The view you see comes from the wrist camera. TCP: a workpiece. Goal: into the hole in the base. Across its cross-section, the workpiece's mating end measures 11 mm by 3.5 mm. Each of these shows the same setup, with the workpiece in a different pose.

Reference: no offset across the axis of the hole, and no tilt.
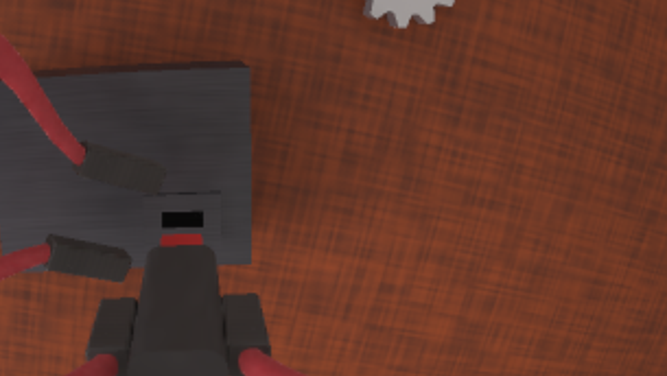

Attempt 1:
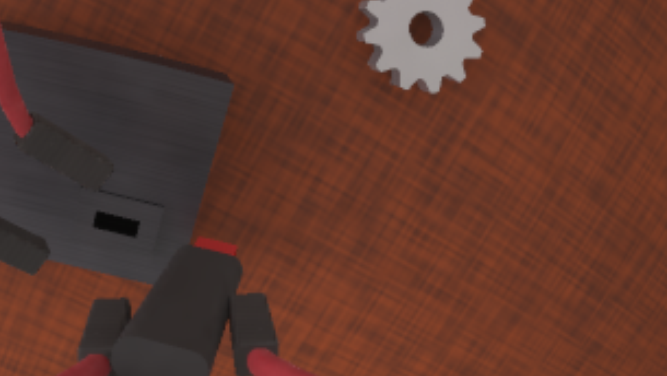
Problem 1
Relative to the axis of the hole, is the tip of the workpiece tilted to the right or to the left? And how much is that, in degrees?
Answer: 11° right
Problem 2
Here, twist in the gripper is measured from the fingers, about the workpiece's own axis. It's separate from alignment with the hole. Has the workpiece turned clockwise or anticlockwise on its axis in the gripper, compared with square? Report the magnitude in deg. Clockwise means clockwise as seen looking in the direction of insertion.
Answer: 13° clockwise
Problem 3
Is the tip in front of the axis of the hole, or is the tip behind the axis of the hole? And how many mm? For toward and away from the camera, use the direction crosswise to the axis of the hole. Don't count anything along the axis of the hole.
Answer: 3.9 mm behind
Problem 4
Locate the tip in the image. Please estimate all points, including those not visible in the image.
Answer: (217, 246)

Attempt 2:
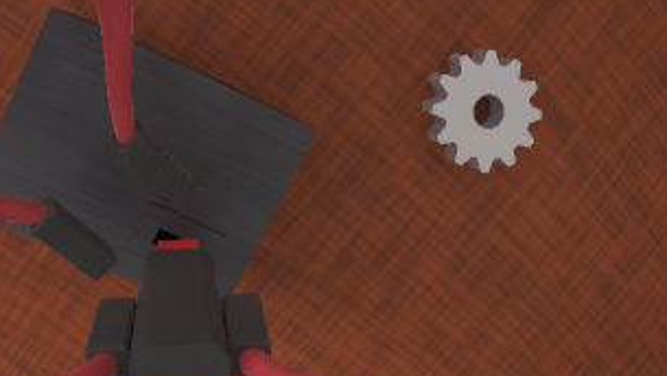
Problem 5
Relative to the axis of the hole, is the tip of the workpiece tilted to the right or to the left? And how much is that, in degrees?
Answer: 0°
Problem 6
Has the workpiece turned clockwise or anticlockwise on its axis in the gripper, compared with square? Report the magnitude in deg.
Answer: 0°
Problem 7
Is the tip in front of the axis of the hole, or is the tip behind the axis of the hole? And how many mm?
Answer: 0.2 mm behind
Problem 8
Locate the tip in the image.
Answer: (178, 245)

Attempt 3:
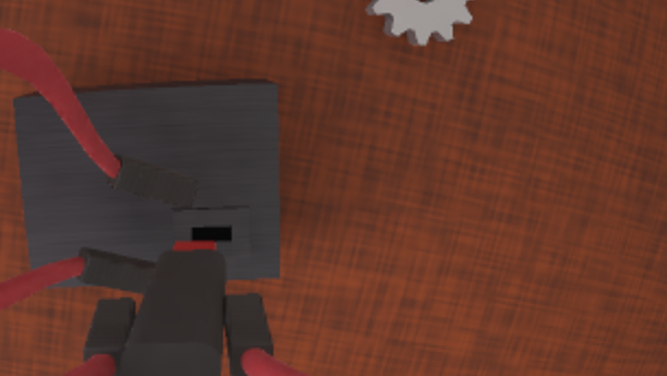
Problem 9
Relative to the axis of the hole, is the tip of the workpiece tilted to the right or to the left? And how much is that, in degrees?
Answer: 4° right
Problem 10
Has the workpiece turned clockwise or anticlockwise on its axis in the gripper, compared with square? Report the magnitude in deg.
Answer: 0°
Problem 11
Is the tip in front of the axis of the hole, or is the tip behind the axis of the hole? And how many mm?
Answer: 2.2 mm in front
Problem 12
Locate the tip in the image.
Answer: (195, 247)

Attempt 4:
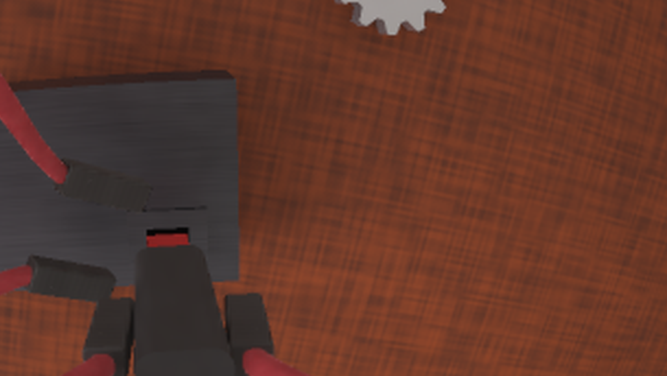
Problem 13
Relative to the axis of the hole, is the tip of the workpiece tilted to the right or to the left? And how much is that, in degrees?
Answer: 2° left
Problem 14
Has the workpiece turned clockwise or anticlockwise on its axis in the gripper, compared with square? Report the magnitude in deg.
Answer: 0°
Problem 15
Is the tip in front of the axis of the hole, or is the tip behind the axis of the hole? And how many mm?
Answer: 2.6 mm in front
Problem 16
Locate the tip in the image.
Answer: (167, 240)

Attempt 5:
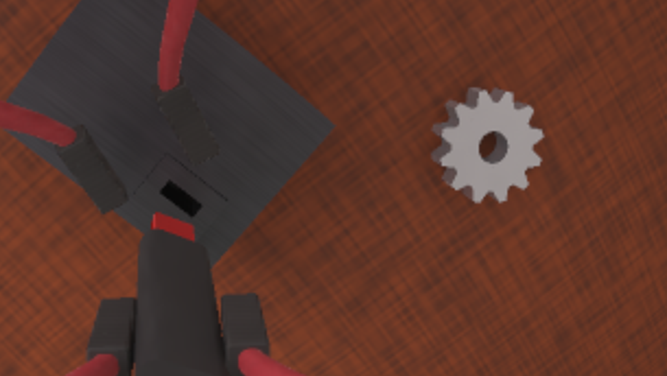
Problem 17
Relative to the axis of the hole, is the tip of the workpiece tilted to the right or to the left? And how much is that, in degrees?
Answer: 3° left
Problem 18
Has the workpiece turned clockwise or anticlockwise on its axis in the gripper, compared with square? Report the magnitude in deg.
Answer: 25° clockwise
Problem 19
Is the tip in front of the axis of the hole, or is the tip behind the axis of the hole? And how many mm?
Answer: 3.6 mm behind
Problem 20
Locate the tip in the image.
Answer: (172, 223)

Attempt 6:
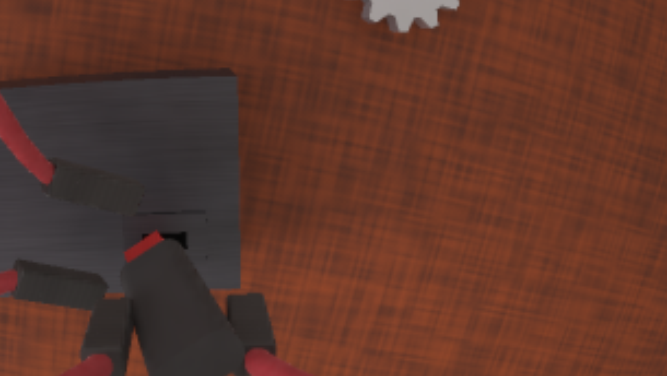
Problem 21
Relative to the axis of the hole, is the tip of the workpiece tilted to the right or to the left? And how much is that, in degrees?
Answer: 11° left
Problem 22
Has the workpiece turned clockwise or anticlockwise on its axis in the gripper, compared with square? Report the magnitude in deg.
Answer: 30° anticlockwise
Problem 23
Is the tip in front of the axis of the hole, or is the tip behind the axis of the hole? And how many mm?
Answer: 1.4 mm behind
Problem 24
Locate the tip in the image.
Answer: (143, 246)

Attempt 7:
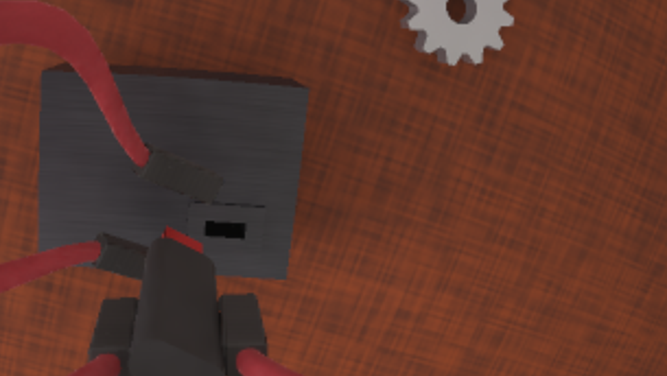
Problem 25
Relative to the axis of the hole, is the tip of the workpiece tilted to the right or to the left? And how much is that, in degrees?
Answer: 0°
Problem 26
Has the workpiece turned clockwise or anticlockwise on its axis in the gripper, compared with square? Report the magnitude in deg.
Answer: 30° clockwise
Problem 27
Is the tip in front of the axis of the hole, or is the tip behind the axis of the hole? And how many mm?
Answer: 4.4 mm in front
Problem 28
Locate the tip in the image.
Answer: (181, 239)
